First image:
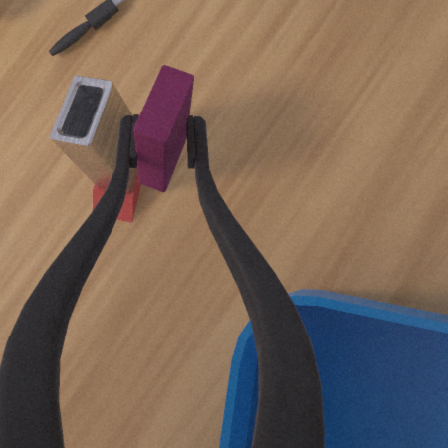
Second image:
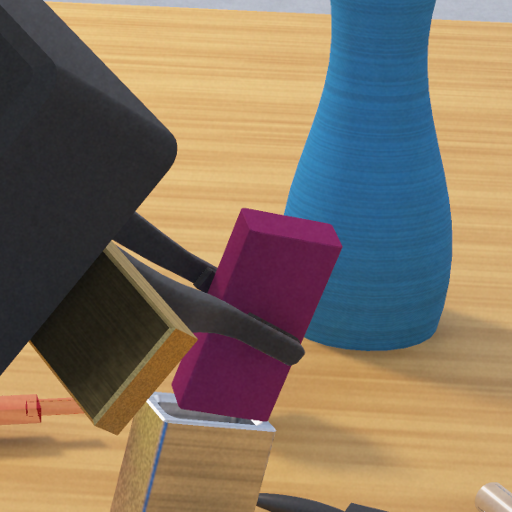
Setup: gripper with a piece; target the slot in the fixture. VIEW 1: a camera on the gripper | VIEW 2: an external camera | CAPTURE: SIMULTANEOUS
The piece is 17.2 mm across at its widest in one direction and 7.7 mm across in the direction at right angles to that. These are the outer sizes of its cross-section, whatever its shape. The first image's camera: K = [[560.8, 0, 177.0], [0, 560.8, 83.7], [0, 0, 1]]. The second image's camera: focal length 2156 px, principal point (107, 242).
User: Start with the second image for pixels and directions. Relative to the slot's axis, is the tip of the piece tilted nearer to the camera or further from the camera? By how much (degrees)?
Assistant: further, 12 deg
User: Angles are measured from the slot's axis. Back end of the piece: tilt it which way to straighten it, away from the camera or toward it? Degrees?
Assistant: Away from the camera, 12°
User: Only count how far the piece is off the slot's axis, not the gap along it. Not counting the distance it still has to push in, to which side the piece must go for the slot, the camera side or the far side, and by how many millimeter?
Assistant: To the far side, 43.1 mm.
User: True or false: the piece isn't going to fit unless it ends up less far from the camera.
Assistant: False
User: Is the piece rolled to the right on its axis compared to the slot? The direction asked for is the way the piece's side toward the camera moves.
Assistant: no
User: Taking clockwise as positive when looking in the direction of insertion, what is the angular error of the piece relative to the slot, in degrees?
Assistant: 5°
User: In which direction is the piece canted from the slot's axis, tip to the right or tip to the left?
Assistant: left
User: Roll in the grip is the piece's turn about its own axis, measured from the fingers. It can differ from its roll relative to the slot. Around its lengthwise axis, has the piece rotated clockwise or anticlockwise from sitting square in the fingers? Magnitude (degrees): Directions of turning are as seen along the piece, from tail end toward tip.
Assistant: clockwise, 21 deg
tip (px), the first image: (163, 159)
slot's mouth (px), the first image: (81, 108)
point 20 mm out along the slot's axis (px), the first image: (57, 79)
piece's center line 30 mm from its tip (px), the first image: (164, 116)
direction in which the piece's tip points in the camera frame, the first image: [-0.03, 0.45, 0.89]
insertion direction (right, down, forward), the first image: [0.21, 0.49, 0.85]
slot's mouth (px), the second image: (208, 409)
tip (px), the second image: (219, 403)
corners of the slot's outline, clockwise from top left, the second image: (155, 396), (241, 403), (260, 423), (172, 415)
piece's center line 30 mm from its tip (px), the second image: (276, 264)
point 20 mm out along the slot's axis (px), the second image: (232, 316)
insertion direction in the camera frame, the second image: [-0.22, 0.94, 0.27]
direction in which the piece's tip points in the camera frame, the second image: [-0.30, 0.83, 0.48]
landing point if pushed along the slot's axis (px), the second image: (196, 490)
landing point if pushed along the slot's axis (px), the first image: (176, 181)
